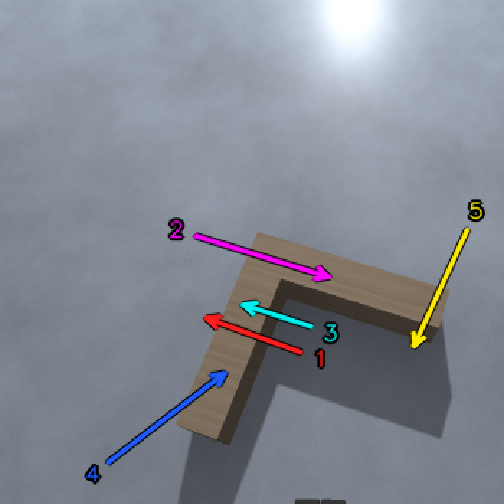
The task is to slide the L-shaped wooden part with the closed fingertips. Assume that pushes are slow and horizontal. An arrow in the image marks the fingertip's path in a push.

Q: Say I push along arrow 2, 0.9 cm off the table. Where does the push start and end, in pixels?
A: From (196, 236) to (328, 276)

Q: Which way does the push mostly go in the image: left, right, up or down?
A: right

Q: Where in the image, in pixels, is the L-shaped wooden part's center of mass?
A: (297, 317)

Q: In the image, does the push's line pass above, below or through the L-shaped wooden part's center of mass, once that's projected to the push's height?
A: Above it

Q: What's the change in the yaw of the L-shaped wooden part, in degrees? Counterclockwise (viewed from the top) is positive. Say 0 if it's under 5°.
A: -29
